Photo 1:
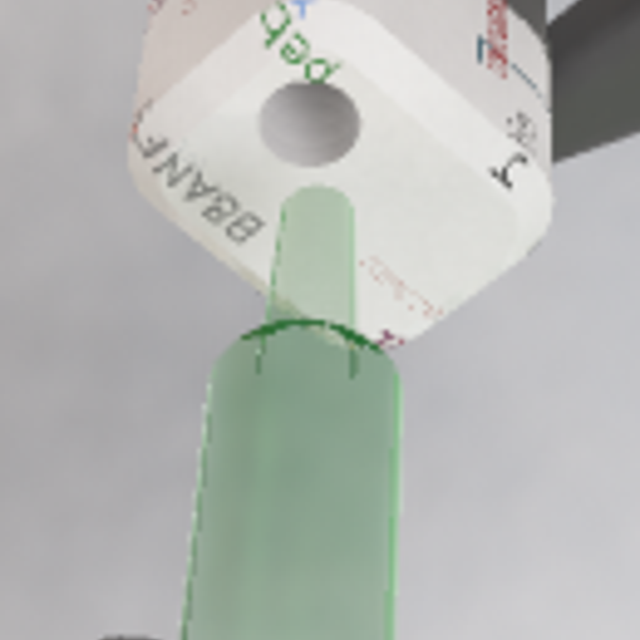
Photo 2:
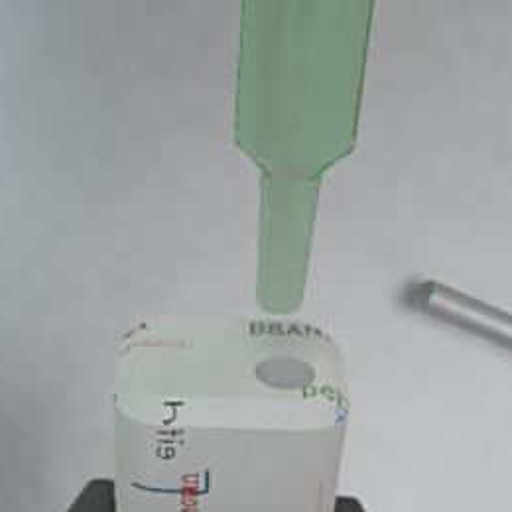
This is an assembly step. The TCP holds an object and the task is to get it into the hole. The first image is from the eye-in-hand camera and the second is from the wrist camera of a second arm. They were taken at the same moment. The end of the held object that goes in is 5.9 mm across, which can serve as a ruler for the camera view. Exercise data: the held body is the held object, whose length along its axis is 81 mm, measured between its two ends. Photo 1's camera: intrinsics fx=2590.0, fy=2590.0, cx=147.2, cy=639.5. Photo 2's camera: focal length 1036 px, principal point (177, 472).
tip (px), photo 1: (318, 216)
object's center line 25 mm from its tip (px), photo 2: (301, 58)
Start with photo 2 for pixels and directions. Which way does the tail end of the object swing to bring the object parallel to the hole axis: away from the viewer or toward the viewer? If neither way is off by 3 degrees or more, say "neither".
neither
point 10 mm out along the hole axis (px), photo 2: (293, 292)
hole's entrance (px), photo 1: (309, 124)
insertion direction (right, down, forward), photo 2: [-0.02, 0.77, 0.63]
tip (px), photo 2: (278, 303)
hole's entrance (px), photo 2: (284, 372)
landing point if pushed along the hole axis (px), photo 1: (323, 137)
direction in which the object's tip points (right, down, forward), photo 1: [0.09, -0.71, 0.70]
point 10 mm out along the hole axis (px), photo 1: (301, 215)
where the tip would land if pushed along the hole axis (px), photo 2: (272, 372)
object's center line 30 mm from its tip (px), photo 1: (294, 541)
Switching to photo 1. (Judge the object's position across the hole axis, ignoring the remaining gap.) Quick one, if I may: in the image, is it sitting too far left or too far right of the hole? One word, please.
right
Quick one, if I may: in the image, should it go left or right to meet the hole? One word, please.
left
